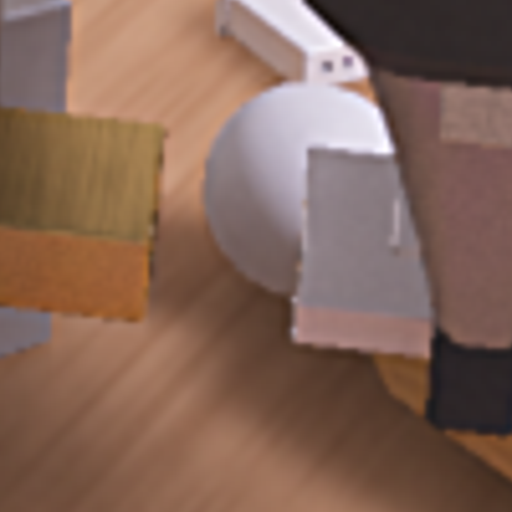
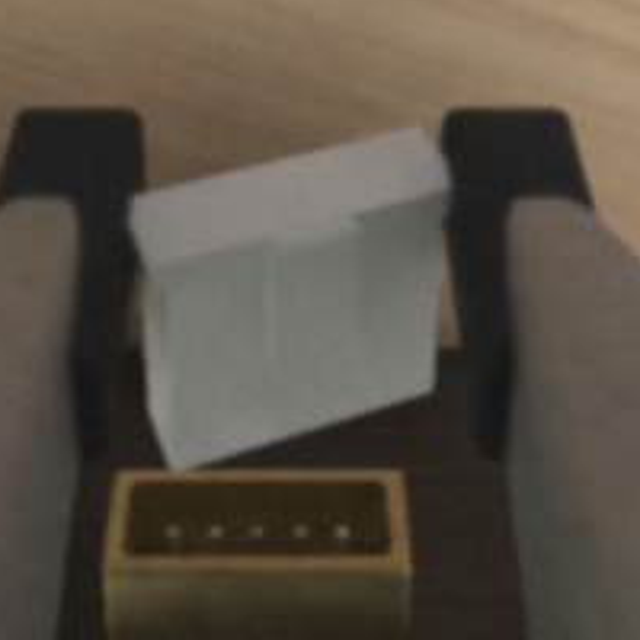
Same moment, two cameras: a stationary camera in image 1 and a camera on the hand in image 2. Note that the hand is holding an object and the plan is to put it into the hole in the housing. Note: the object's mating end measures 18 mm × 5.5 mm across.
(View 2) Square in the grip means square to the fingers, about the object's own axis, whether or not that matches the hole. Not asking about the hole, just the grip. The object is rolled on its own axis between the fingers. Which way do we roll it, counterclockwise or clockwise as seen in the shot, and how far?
Clockwise, 21°
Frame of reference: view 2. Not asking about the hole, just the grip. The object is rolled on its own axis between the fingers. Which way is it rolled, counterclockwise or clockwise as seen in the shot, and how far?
Counterclockwise, 21°
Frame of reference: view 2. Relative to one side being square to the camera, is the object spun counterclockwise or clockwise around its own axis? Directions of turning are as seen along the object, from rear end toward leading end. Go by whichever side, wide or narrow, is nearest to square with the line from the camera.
counterclockwise
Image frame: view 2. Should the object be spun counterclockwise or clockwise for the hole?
Clockwise
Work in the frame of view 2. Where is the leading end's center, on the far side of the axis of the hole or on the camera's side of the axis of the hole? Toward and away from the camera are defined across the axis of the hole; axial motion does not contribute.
camera's side
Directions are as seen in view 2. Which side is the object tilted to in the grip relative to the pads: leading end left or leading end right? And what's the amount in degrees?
0°
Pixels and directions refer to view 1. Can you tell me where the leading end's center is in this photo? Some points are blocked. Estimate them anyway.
[300, 242]
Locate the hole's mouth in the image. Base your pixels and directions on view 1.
[155, 221]
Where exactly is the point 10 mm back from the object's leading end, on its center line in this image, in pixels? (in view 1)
[415, 255]
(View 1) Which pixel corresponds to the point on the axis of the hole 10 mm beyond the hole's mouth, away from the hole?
[268, 234]
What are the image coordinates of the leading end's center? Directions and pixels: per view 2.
[292, 400]
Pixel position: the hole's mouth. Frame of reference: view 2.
[257, 517]
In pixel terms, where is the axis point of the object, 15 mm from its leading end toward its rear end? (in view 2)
[292, 224]
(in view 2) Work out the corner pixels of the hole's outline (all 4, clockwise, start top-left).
[129, 480], [387, 480], [392, 557], [120, 557]
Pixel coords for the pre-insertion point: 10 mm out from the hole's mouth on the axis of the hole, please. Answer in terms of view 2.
[255, 417]
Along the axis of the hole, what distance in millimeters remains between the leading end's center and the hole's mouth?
12.8 mm
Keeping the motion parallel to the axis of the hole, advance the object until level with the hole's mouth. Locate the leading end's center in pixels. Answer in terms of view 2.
[292, 531]
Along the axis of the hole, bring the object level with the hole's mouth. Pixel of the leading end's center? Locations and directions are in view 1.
[154, 225]
